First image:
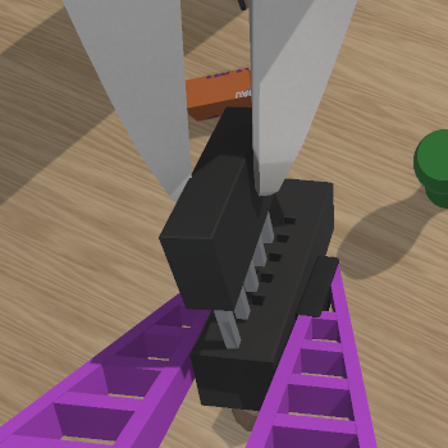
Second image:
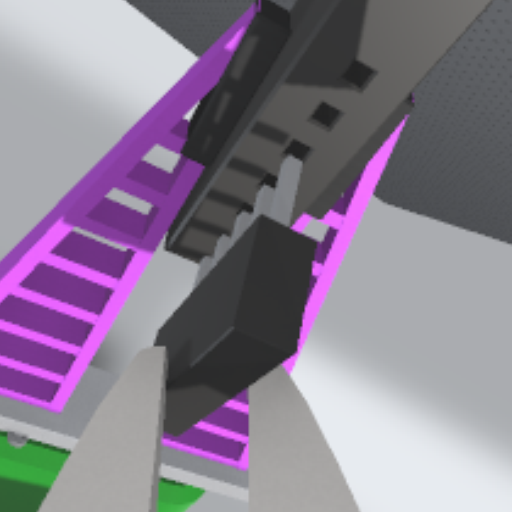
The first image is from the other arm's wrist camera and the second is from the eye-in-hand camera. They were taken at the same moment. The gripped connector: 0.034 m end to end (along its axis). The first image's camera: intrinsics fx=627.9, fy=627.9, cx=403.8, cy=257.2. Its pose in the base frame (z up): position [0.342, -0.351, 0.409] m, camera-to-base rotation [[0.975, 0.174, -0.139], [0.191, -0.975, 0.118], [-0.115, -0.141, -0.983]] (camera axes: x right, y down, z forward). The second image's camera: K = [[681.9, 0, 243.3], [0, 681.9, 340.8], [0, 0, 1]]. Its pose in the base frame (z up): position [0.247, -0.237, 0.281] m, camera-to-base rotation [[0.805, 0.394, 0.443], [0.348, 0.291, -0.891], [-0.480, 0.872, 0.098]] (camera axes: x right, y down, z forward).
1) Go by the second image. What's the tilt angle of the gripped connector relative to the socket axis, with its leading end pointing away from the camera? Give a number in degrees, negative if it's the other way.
-5
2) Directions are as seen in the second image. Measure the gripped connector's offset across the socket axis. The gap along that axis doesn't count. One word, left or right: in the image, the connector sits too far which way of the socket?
left
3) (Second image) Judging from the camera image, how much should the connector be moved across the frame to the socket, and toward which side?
7.3 mm toward the right
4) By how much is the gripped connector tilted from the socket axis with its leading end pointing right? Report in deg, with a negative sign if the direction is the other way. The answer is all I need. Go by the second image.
6
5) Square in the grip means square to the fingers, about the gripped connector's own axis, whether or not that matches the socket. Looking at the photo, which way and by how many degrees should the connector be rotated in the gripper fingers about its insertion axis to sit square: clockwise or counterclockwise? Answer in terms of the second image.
counterclockwise, 27°
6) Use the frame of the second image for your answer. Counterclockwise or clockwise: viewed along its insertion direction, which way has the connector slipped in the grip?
It has slipped clockwise in the grip.
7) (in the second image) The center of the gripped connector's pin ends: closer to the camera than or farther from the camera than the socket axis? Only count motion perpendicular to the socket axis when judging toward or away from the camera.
Farther
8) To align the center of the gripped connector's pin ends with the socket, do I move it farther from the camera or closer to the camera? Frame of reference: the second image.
Closer
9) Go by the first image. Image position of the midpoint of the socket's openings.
(273, 256)
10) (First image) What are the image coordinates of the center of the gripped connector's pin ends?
(252, 287)
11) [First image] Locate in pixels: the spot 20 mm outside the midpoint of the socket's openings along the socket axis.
(267, 186)
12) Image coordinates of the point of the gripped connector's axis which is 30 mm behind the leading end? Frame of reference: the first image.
(223, 180)
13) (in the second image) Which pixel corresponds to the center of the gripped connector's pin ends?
(245, 217)
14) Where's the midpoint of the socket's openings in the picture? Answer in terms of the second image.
(296, 152)
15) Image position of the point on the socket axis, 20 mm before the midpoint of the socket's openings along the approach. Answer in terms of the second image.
(290, 246)
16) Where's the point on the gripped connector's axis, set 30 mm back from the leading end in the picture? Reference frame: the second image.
(206, 369)
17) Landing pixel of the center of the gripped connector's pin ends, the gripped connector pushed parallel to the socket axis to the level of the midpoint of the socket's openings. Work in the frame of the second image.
(247, 207)
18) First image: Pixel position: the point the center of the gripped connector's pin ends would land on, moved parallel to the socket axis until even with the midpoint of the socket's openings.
(253, 295)
